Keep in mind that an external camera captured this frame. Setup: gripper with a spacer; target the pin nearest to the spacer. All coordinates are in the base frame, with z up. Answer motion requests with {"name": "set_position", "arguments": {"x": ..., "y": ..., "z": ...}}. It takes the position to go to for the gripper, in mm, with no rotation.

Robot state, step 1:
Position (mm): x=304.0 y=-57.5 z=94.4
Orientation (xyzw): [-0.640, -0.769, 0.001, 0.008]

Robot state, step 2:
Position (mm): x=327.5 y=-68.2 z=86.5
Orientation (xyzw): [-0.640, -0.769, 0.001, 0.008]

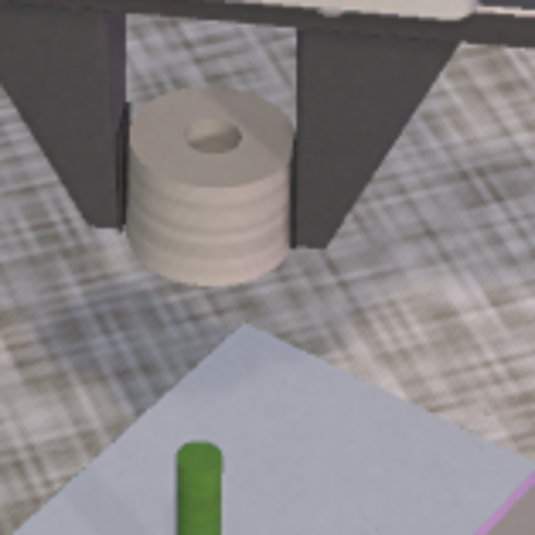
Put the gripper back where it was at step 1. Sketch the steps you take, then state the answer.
Now at x=327.5 y=-68.2 z=86.5
Move by x=-23.5 y=10.7 z=7.9
x: 327.5 - 23.5 = 304.0
y: -68.2 + 10.7 = -57.5
z: 86.5 + 7.9 = 94.4
So: {"name": "set_position", "arguments": {"x": 304.0, "y": -57.5, "z": 94.4}}
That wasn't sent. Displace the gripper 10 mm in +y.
{"name": "set_position", "arguments": {"x": 327.5, "y": -58.2, "z": 86.5}}
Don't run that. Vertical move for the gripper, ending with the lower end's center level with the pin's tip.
{"name": "set_position", "arguments": {"x": 327.5, "y": -68.2, "z": 53.5}}
